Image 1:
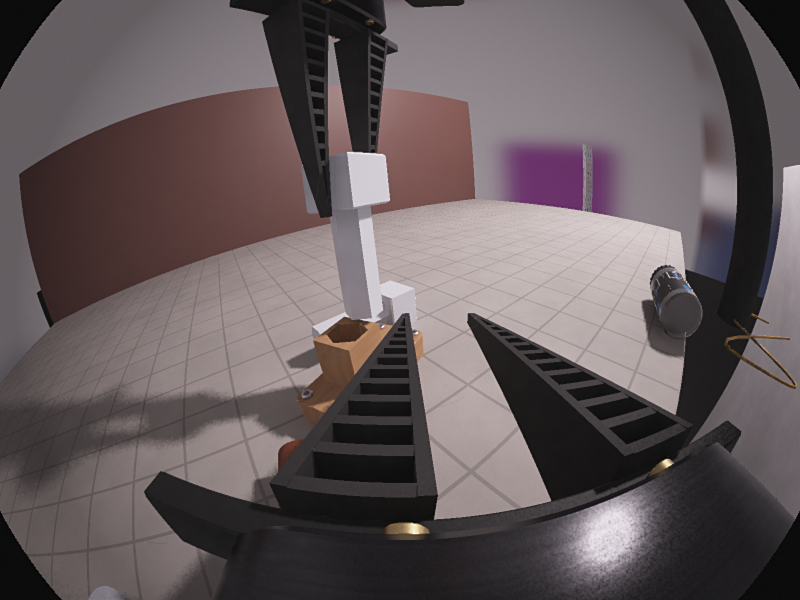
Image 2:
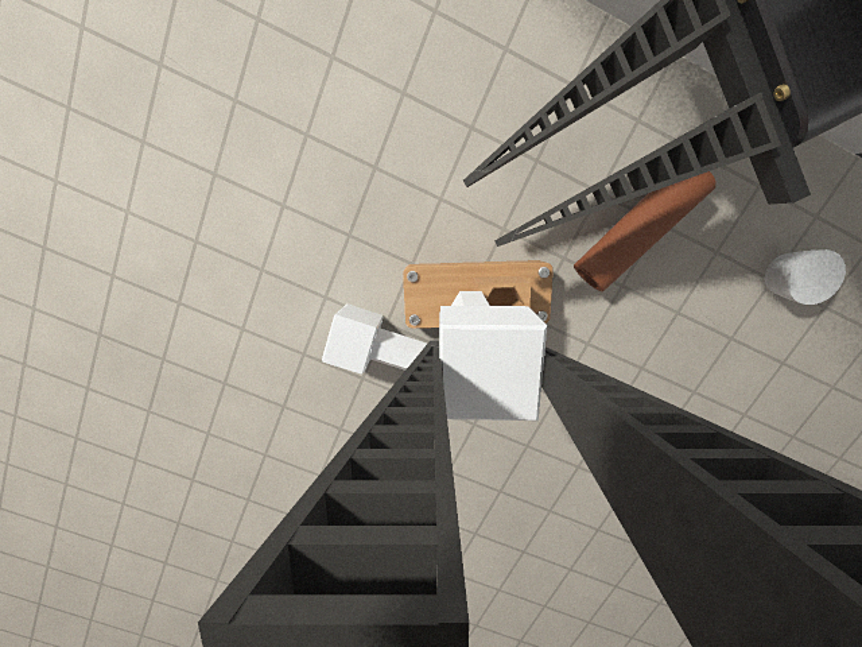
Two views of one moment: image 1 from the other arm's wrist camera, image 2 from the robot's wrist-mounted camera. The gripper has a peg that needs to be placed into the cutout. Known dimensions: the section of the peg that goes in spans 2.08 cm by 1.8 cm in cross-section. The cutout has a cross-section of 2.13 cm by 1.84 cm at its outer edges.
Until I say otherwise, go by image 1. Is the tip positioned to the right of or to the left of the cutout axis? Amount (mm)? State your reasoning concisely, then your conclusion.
Tip at [364, 311], cutout at [346, 331]
Gap along the axis ≈ 2.7 mm
Pushed straight in, it lands at [364, 316]
Its miss has a component of 21.2 px right
Scale that way ≈ 1.9 px/mm
Offset = 21.2 / 1.9 = 11.2 mm
=> Right, 11.2 mm
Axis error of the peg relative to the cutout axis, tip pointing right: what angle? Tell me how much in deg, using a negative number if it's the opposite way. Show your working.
Tip at [364, 311]
50 mm back along its center line: [350, 219]
If it were straight, that would be at [350, 219]
The difference has a component of 0.9 px right
At about 2.05 px/mm, that's 0.9 / 2.05 = 0.4 mm
Its back end leans asin(0.4 / 50) = 0° that way
=> 0
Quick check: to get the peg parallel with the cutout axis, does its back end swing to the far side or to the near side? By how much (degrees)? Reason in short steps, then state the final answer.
If it were straight, the peg would be seen about 64° from end-on
It's seen about 66° from end-on
Its back end leans 66 - 64 = 2° to the far side, so its tip points to the near side
=> Near side, 2°
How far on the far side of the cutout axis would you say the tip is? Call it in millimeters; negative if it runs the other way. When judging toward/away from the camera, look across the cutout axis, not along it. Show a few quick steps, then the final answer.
Image 1: tip at [364, 311], cutout at [346, 331]
Image 2: tip at [470, 308], cutout at [504, 306]
Let g be the gap along the axis, d the offset away from image 1's camera, and s the offset to the right in image 1
s ≈ 11.2 mm
In image 1 it looks 8.6 mm out along the axis: 0.87 g + 0.49 d - 0.02 s = 8.6
In image 2 it looks -12.9 mm across the axis (right is positive): -1.0 d + 0.03 s = -12.9
Solving: g = 2.7 mm, d = 13.2 mm
=> +13.2
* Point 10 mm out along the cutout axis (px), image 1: [342, 314]
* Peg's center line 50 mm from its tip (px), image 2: [480, 340]
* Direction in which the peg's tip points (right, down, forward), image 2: [0.03, -0.27, 0.96]
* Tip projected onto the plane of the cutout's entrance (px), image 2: [469, 307]
